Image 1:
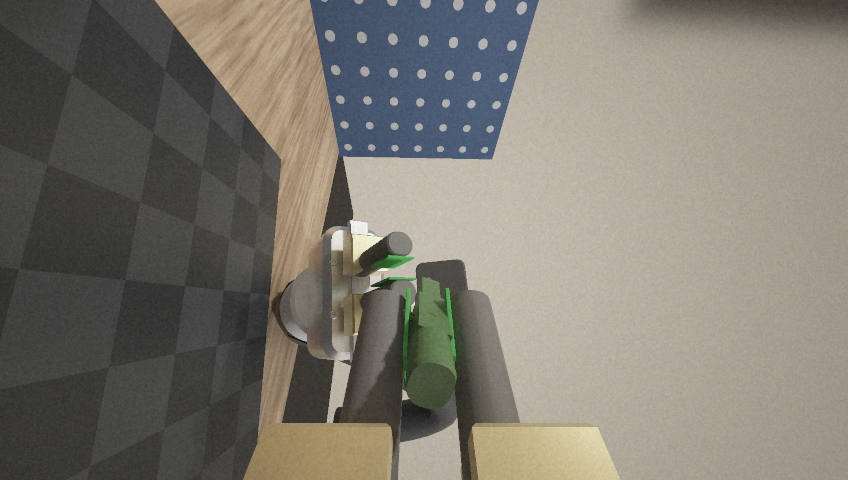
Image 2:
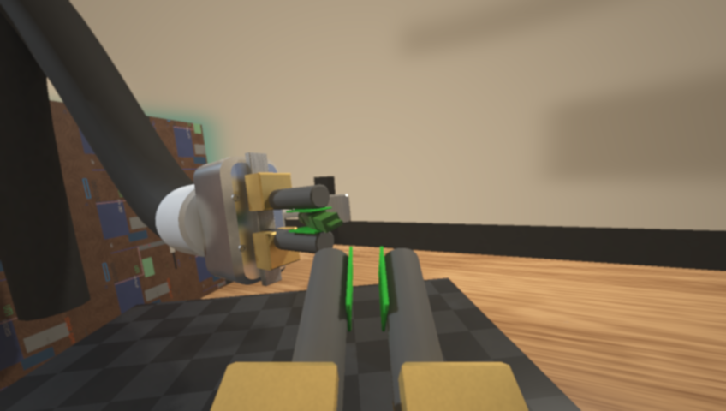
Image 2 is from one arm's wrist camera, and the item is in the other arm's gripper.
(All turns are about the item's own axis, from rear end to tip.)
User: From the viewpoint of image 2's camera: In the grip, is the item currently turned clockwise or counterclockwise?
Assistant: Counterclockwise

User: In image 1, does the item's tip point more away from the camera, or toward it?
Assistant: Away

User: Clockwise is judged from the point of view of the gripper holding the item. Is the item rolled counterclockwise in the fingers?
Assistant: No
